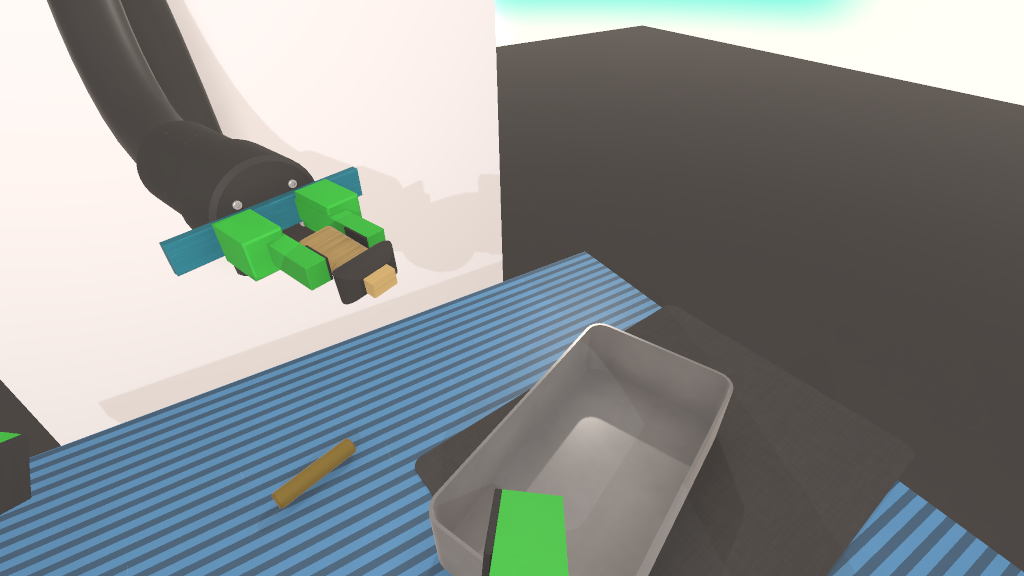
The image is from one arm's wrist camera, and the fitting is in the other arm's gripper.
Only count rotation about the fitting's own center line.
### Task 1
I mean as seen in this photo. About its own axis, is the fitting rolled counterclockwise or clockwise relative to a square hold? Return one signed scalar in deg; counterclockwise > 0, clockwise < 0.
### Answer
4
